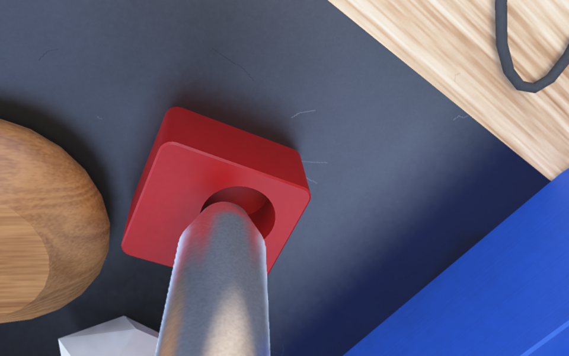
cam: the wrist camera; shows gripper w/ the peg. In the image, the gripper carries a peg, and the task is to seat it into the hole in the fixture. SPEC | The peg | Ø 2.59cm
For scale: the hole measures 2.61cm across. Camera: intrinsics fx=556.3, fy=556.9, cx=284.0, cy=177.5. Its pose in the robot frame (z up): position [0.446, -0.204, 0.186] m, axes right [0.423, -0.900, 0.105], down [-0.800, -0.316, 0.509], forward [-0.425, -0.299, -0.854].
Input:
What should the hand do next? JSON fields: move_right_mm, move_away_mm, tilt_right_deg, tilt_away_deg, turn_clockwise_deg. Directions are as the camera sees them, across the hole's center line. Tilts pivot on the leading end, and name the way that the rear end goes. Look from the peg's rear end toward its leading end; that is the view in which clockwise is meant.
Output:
{"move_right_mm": 4.5, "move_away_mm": 6.7, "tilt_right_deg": 3, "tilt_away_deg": 4, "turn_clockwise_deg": 0}
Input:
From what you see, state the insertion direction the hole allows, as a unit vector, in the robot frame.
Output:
[0.00, 0.00, -1.00]
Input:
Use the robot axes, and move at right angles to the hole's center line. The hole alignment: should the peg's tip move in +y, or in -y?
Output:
-y
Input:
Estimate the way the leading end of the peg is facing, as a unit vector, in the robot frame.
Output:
[-0.04, -0.07, -1.00]
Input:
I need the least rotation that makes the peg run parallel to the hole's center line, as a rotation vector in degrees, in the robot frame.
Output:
[4, -2, 0]
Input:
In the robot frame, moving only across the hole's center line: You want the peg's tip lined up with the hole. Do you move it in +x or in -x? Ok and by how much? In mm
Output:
-x, 4 mm
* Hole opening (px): [237, 218]
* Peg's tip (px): [224, 223]
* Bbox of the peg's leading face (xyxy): [198, 201, 249, 245]
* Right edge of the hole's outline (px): [275, 216]
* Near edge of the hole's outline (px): [236, 186]
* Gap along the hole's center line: 12 mm
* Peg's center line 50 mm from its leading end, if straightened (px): [226, 344]
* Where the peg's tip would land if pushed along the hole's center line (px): [223, 202]
